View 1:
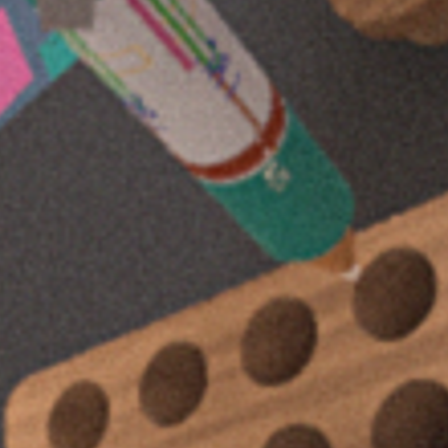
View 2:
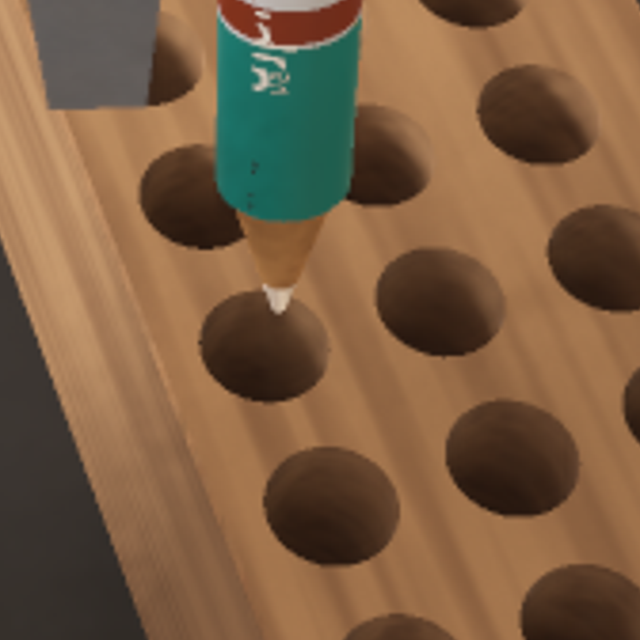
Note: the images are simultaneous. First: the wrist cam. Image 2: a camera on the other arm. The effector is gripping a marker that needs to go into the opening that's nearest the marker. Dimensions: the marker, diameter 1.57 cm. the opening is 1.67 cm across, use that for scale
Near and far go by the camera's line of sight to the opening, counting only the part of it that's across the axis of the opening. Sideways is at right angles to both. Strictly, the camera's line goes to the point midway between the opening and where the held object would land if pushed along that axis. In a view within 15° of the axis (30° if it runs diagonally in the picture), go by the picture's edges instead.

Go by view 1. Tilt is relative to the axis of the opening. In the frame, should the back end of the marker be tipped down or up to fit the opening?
down
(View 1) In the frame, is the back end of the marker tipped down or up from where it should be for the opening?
up
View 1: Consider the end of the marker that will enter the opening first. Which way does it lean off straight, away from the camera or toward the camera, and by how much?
Away from the camera, 8°
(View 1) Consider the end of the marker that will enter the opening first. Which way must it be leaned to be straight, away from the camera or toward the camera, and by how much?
Toward the camera, 8°
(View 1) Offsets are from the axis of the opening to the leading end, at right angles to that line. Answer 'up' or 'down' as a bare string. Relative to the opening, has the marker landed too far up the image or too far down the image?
down
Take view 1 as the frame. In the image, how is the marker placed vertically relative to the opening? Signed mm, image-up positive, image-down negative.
-0.8 mm
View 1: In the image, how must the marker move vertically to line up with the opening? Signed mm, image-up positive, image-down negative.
+0.8 mm
